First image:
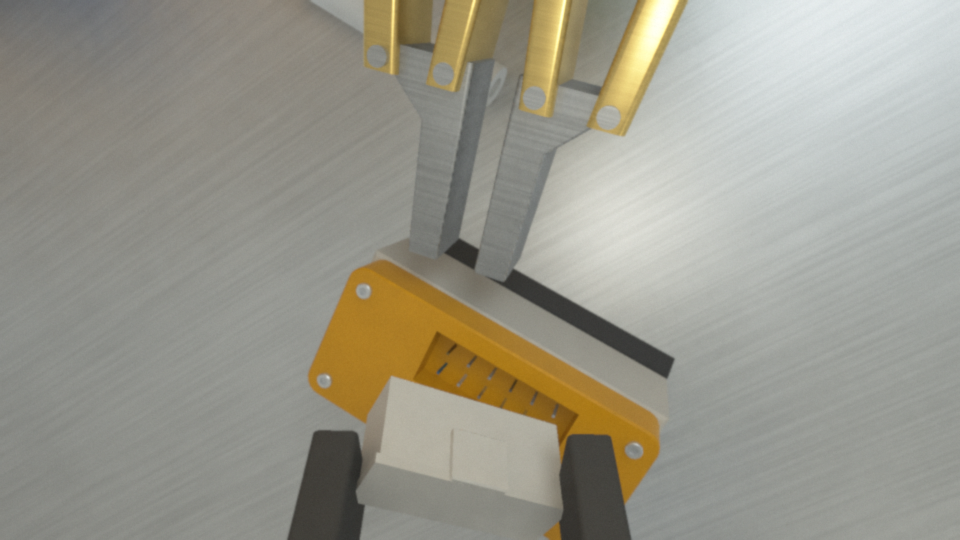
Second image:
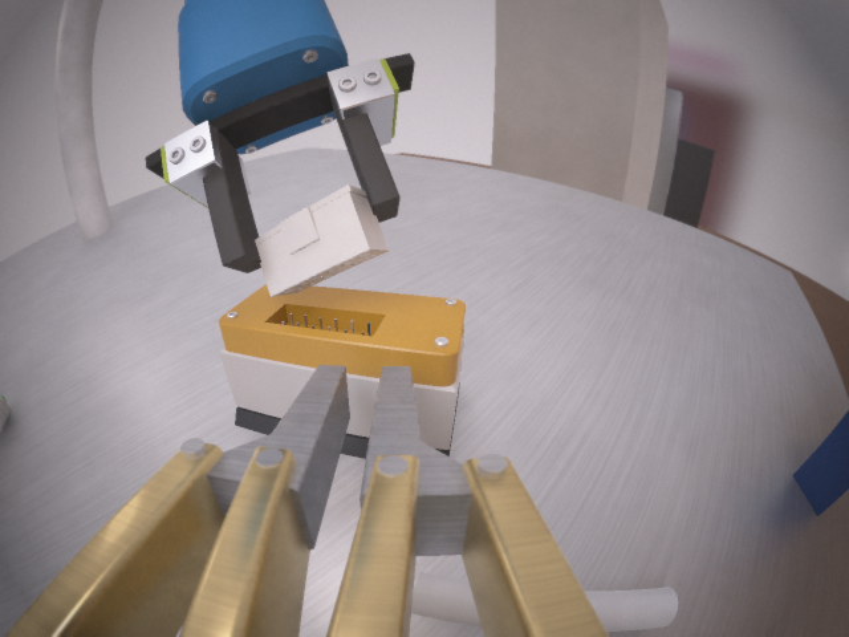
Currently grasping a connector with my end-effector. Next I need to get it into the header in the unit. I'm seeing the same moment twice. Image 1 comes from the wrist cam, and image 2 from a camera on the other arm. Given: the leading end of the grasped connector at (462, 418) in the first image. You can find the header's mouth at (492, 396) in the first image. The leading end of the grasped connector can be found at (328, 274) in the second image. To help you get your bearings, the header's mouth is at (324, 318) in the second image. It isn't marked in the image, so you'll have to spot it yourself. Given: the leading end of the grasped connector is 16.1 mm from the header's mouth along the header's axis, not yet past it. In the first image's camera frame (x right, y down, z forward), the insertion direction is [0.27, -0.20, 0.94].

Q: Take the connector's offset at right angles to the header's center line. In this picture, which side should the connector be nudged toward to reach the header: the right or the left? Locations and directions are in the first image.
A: It should be nudged toward the right.
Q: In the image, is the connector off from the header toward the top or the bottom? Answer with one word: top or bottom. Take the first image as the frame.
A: top
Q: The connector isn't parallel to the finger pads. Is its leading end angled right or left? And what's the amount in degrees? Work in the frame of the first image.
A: 0°
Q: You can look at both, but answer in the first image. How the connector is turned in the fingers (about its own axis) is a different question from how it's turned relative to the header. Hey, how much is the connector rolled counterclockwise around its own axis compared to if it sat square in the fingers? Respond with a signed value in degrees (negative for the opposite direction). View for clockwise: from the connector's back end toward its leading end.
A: -24
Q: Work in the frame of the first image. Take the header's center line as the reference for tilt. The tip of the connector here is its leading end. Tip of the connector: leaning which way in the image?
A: Left
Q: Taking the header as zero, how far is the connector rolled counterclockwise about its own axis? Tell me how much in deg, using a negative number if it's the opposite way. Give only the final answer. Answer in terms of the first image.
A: -4
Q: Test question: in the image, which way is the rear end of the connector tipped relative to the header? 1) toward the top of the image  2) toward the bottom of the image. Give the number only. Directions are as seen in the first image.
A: 2
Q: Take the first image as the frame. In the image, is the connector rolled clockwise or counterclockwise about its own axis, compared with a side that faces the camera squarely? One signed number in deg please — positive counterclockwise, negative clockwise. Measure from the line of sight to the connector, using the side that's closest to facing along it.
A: -24
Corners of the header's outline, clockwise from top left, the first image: (436, 330), (579, 414), (549, 462), (412, 379)
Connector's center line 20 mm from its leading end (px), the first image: (461, 504)
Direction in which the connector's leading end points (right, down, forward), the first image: [0.00, -0.65, 0.76]
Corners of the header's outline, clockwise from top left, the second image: (264, 322), (285, 303), (385, 314), (373, 336)
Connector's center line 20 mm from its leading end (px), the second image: (309, 217)
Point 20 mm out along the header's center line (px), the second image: (318, 262)
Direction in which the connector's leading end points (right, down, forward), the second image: [0.34, 0.94, 0.03]
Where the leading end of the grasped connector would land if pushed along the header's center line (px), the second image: (332, 319)
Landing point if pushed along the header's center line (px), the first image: (482, 390)
